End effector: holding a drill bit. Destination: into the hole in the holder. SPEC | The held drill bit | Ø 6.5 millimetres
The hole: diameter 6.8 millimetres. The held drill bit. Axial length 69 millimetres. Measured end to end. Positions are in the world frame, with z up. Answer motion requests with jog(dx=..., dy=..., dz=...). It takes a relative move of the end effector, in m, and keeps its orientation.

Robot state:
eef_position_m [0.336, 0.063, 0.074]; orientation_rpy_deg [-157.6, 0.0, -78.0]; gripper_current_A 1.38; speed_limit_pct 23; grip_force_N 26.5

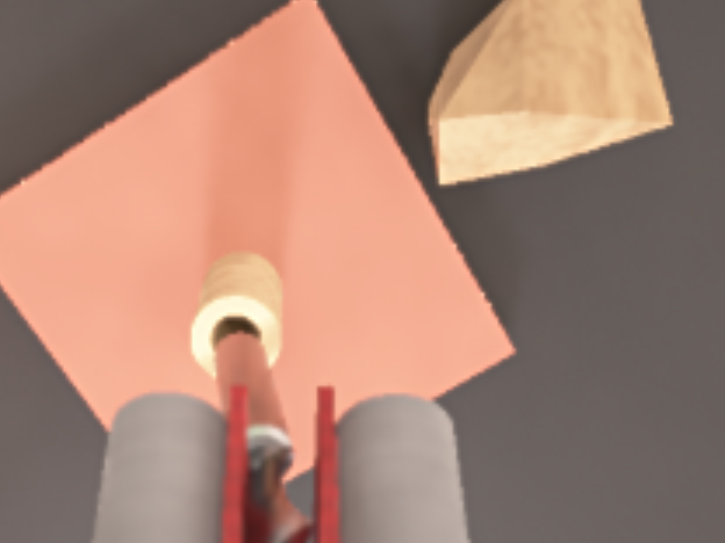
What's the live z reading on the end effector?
0.074 m
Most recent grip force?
26.5 N
